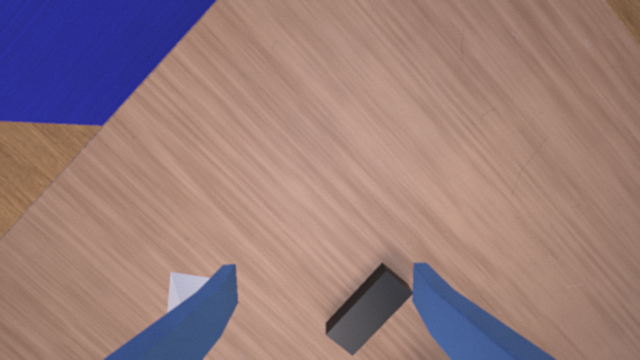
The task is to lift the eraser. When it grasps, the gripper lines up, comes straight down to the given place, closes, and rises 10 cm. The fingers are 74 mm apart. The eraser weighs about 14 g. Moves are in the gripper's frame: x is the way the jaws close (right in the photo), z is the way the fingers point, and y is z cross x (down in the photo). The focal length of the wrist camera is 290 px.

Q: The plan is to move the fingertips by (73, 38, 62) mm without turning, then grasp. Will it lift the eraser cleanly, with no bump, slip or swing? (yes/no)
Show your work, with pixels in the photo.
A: Open fingertips: (380, 288) and (495, 287)
Their height above the table: 7 mm
Way in: a finger hits the eraser at (382, 281).
Answer: no

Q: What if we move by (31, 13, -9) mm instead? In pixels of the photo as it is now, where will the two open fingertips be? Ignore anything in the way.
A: (310, 324) and (497, 322)

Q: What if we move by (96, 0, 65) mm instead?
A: (416, 231) and (533, 230)
